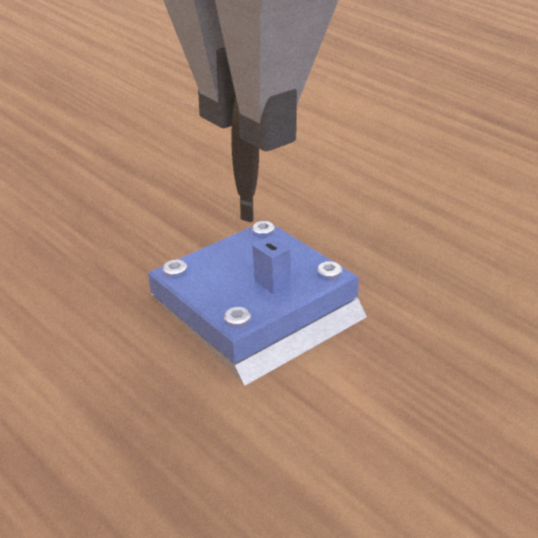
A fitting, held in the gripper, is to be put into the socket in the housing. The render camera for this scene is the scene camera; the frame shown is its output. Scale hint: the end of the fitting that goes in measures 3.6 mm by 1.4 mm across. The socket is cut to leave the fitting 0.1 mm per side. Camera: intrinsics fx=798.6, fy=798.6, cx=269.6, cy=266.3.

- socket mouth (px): (271, 246)
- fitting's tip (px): (246, 219)
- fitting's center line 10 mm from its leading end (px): (246, 183)
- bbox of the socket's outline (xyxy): [265, 243, 276, 250]
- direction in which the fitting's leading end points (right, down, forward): [0.00, 0.83, 0.56]
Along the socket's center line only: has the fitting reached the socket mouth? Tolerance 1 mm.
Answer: no
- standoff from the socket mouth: 10 mm
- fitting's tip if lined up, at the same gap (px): (269, 212)
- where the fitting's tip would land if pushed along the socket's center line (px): (249, 254)
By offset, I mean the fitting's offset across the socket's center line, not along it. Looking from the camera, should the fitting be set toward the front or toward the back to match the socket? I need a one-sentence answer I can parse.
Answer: It should be set toward the back.
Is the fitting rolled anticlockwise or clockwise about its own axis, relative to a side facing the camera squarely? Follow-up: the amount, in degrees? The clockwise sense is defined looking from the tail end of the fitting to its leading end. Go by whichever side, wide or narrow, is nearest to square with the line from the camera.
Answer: Unclear from this view: somewhere between 37 deg clockwise and 5 deg clockwise. A closer look or another angle would help.
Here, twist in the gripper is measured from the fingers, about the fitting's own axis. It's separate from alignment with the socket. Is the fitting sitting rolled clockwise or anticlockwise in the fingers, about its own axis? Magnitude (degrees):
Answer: Can't tell exactly from this view: somewhere between 12 deg anticlockwise and 44 deg anticlockwise. I'd look again from closer, or from another side.
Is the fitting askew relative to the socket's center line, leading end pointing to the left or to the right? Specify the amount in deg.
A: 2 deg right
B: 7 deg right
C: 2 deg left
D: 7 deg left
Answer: C
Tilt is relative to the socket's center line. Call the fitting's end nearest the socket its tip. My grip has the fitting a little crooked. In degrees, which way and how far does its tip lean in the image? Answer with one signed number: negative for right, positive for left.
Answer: 2°
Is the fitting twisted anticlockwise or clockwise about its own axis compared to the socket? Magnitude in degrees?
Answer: Can't tell exactly from this view: somewhere between 9 deg anticlockwise and 40 deg anticlockwise. I'd look again from closer, or from another side.
